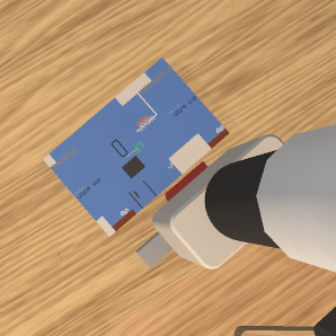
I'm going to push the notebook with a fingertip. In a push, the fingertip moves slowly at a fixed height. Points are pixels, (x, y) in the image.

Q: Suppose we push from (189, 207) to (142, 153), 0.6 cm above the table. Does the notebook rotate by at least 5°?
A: No
